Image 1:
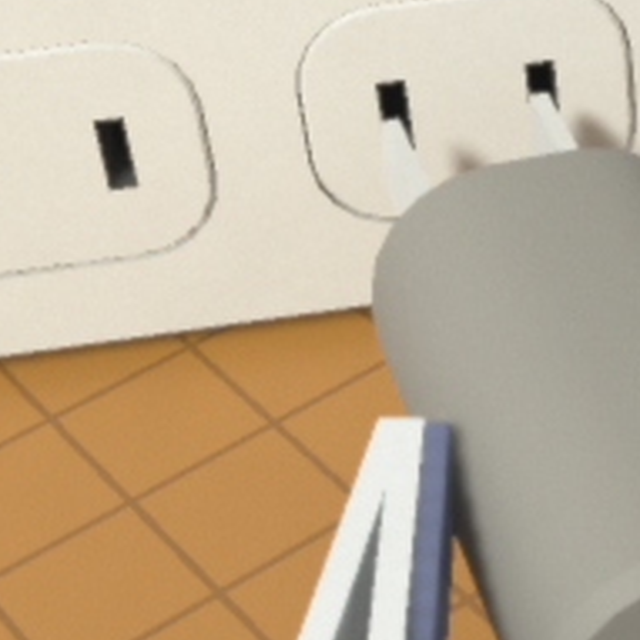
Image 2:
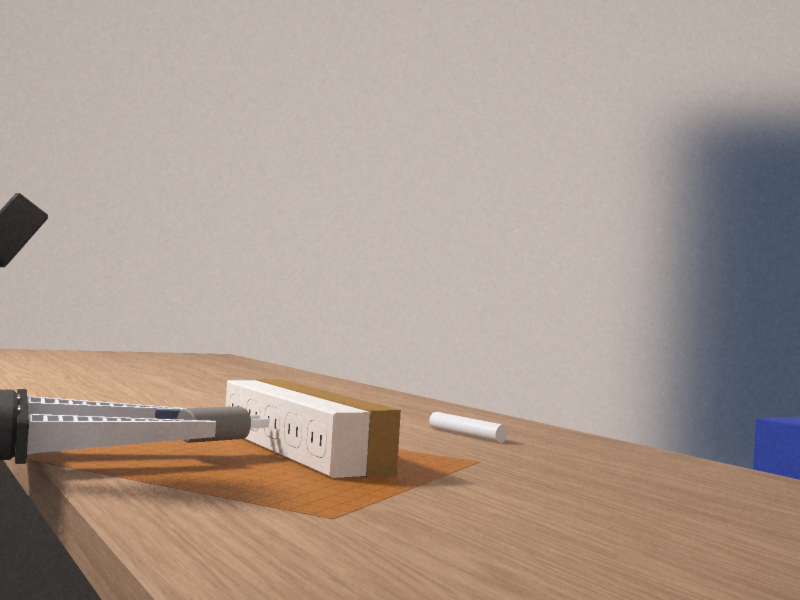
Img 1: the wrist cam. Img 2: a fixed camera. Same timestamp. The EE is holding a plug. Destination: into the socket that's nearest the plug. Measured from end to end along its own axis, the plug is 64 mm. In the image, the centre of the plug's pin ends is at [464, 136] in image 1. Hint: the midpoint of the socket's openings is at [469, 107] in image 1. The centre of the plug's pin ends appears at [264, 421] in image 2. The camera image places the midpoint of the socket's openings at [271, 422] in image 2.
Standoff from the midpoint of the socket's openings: 6 mm
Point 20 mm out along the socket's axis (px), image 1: [490, 246]
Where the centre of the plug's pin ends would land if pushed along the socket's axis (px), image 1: [459, 99]
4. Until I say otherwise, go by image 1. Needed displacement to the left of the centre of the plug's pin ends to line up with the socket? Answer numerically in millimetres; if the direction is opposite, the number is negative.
-1
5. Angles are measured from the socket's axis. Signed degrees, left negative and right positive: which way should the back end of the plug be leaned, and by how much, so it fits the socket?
-11°
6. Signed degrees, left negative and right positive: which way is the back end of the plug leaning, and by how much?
+11°
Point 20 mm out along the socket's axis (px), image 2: [246, 422]
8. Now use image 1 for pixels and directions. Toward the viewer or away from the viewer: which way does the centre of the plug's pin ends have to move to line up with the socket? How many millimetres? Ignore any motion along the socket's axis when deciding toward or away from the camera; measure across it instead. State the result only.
1 mm away
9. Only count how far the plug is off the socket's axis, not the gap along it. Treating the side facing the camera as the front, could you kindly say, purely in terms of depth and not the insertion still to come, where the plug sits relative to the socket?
In front of it
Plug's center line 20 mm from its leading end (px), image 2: [240, 422]
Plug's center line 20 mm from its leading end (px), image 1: [533, 273]
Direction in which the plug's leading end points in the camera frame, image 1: [-0.31, -0.52, 0.80]
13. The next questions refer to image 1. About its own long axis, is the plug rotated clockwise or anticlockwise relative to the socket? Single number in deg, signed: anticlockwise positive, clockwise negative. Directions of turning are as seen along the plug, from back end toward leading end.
-4
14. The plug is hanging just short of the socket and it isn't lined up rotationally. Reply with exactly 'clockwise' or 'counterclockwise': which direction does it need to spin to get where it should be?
counterclockwise
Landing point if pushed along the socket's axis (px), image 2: [271, 420]
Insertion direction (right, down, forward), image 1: [-0.12, -0.55, 0.82]
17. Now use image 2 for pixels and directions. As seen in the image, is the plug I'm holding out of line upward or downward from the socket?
upward
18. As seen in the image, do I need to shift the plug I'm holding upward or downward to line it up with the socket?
downward
